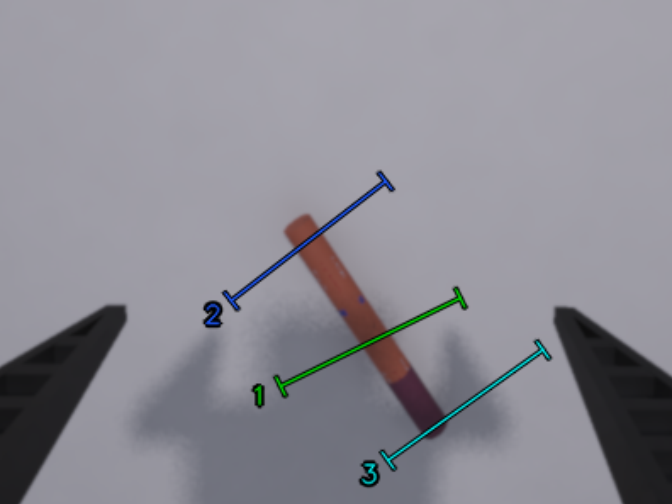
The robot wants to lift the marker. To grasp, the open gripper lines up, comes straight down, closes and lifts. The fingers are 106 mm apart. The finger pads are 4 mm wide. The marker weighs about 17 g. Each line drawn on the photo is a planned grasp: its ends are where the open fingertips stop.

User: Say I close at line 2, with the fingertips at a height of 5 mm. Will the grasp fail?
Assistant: No
